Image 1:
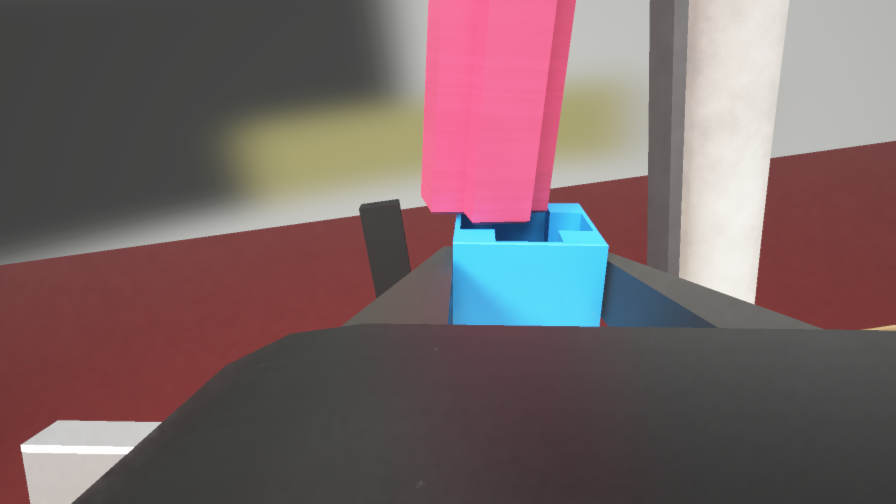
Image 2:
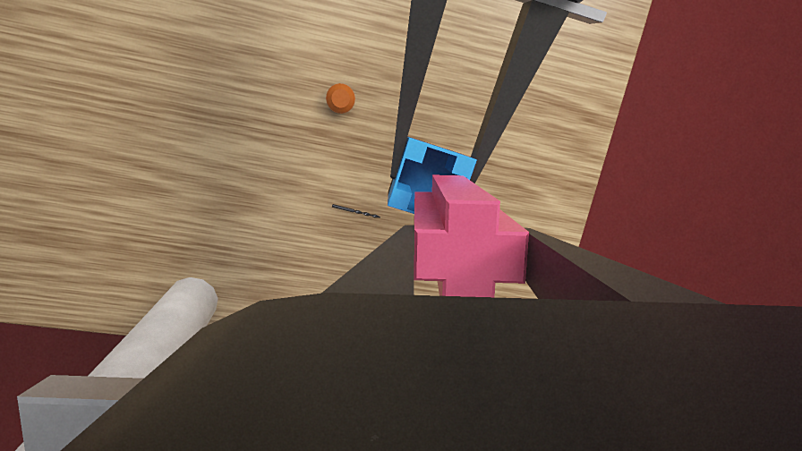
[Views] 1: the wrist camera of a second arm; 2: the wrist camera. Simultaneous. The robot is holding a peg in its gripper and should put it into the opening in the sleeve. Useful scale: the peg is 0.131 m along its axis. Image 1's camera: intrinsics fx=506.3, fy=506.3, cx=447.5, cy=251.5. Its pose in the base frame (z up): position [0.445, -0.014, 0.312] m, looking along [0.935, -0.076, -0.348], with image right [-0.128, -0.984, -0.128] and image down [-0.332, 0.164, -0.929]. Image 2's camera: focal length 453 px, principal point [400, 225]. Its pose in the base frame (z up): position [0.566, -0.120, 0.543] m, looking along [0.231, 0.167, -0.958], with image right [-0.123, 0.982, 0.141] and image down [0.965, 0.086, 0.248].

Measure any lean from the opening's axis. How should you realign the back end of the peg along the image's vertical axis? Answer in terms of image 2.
Tilt it down
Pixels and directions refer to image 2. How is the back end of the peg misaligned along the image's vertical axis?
Tilted up
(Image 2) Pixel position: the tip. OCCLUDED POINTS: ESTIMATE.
[446, 207]
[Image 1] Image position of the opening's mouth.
[523, 220]
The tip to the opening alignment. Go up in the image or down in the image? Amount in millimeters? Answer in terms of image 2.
up, 16 mm
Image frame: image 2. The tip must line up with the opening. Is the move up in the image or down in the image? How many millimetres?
up, 16 mm
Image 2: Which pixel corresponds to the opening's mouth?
[431, 183]
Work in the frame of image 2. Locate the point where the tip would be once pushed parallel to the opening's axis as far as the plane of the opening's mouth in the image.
[446, 206]
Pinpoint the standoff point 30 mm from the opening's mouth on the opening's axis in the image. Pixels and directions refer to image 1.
[528, 129]
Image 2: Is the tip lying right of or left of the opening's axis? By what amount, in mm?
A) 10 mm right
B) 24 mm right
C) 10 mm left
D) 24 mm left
A
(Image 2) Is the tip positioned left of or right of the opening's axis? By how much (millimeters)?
right, 10 mm
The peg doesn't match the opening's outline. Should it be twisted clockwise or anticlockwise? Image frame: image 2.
clockwise
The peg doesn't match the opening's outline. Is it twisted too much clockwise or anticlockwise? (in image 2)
anticlockwise
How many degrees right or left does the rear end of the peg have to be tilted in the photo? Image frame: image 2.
3° right.
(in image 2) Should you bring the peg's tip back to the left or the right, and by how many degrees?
The left, 3°
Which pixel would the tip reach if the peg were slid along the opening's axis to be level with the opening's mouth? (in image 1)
[482, 210]
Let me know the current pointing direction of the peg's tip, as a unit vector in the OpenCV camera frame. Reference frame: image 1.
[-0.06, 0.92, 0.38]
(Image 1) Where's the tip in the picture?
[482, 206]
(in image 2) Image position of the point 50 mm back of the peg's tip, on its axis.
[452, 220]
